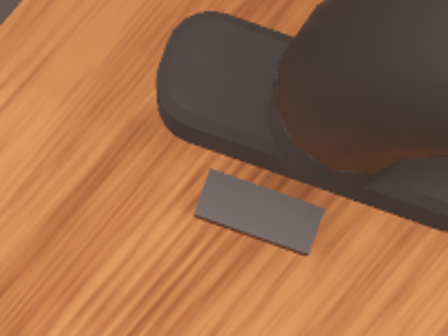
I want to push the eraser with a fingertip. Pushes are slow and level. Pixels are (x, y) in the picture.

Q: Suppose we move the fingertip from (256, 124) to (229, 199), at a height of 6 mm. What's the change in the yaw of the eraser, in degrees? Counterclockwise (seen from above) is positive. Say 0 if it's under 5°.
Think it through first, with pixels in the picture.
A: In the picture, it goes mostly down.
The center of mass is at (258, 212).
The push's line passes left of the center of mass.
Pushing down, left of the center of mass, turns it counterclockwise.
Answer: 29
